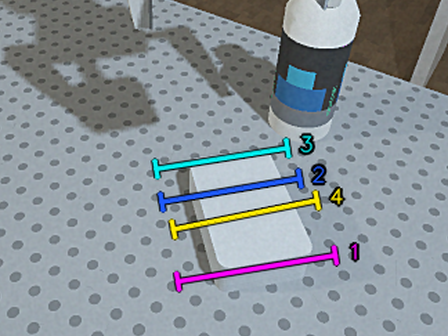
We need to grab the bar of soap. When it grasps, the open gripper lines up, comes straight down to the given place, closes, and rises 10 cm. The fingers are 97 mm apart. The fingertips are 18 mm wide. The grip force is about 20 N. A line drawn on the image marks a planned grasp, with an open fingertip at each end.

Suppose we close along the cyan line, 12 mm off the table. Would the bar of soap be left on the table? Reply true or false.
true
